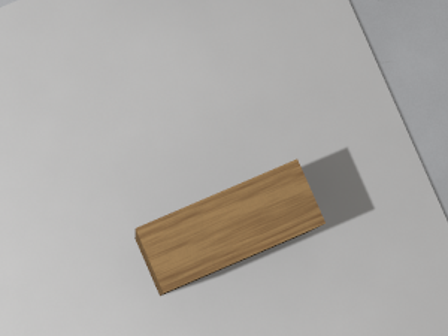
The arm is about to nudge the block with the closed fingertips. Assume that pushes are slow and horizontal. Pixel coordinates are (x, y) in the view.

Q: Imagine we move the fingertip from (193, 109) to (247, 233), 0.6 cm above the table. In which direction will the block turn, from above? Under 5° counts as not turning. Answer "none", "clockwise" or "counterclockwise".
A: clockwise
